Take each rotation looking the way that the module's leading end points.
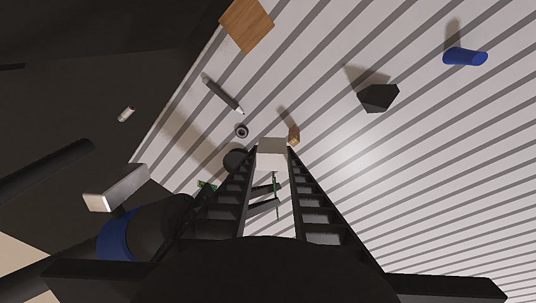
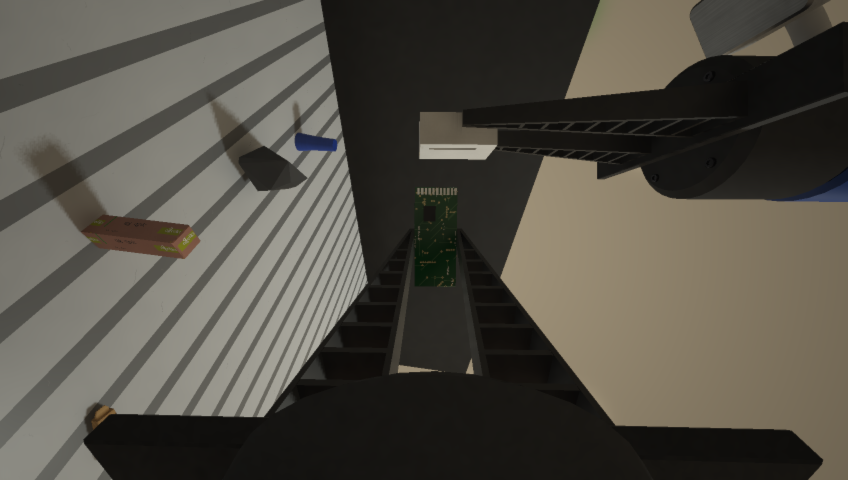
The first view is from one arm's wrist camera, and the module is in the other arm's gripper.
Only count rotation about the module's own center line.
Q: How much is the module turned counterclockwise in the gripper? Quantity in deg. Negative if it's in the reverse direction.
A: -6

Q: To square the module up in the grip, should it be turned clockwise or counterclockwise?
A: counterclockwise
